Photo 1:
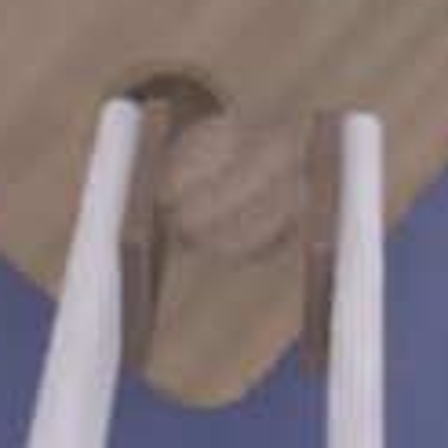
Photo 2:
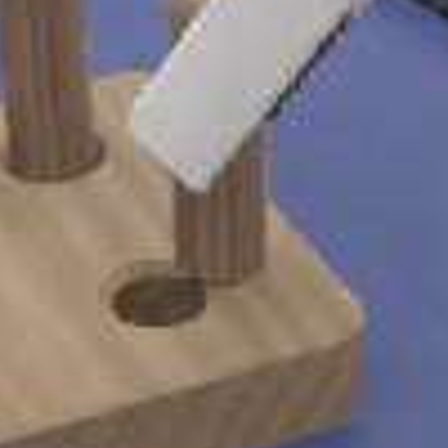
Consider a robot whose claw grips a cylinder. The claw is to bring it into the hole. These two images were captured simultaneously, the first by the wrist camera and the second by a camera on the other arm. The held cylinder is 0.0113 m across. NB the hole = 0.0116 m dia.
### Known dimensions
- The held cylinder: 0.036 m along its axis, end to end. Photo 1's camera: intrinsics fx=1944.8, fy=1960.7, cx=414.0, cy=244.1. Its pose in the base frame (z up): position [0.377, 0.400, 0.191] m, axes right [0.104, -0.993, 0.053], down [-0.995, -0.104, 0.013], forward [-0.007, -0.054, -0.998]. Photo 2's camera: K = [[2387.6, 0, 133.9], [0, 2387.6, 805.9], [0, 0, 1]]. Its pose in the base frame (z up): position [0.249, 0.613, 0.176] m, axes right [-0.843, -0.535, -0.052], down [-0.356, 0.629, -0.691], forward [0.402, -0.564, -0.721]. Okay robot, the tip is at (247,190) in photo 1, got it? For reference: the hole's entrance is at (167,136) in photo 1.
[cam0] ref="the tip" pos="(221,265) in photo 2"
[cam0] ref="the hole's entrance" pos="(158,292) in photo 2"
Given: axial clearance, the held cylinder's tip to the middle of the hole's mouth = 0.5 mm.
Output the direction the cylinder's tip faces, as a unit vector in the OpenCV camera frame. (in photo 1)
[-0.05, -0.03, 1.00]
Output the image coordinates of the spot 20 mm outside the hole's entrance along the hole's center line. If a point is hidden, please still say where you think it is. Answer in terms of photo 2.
(150,142)
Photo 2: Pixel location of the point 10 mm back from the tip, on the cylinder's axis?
(220,192)
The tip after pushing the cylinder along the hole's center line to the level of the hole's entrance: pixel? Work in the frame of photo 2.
(221,268)
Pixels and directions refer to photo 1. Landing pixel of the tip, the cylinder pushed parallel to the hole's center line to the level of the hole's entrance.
(247,190)
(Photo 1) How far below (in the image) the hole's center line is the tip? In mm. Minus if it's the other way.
4.9
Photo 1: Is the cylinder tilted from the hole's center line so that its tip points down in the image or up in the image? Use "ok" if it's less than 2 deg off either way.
ok
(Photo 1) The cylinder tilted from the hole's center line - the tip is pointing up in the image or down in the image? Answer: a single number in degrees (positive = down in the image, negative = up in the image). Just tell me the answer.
-1
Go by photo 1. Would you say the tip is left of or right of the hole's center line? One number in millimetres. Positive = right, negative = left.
7.3
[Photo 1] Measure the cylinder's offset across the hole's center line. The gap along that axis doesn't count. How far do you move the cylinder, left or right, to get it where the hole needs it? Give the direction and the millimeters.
7.3 mm left
